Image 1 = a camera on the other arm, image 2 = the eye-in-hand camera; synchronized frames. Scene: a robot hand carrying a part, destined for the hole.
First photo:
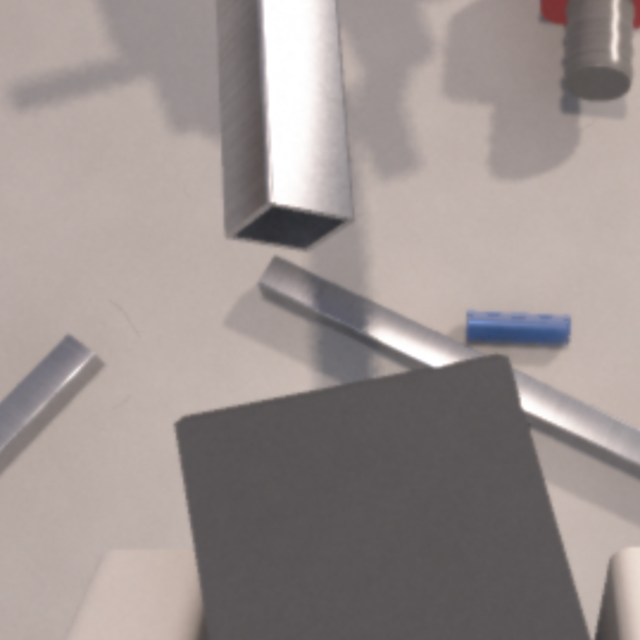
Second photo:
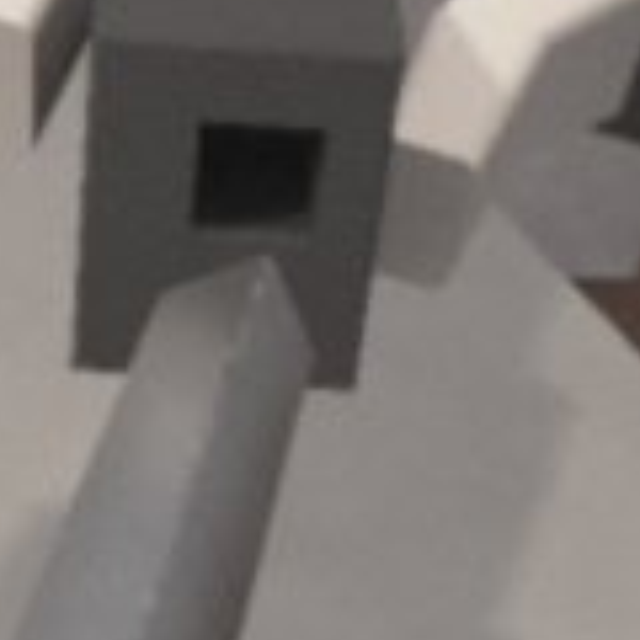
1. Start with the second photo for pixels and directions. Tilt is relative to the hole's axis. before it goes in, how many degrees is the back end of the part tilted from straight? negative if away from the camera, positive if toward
+6°
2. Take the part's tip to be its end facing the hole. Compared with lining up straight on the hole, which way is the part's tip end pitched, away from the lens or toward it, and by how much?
Away from the lens, 6°
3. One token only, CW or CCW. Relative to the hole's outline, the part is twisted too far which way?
CCW
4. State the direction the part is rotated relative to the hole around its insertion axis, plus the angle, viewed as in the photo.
counterclockwise, 30°
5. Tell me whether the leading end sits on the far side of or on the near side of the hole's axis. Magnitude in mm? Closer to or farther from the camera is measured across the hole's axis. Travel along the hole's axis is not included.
1.9 mm to the far side
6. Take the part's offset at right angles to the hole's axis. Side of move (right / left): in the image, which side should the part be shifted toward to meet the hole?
Right
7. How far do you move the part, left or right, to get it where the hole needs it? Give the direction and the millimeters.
1.6 mm right
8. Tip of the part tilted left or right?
Right
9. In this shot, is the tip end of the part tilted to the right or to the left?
It's tilted to the right.
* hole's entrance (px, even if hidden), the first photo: x=320, y=433
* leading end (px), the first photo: x=289, y=228
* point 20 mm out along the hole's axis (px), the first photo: x=279, y=243
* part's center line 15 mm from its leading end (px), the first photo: x=282, y=98
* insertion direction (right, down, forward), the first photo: [0.27, 0.90, -0.34]
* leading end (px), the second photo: x=236, y=327
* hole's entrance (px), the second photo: x=257, y=184
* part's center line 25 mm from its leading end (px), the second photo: x=190, y=461
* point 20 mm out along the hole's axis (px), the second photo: x=257, y=291
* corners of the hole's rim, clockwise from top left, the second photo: x=199, y=120, x=329, y=129, x=313, y=247, x=188, y=237
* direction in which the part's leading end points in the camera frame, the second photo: [0.22, -0.50, 0.83]
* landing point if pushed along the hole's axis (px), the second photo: x=238, y=205
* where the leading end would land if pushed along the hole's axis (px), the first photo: x=335, y=436
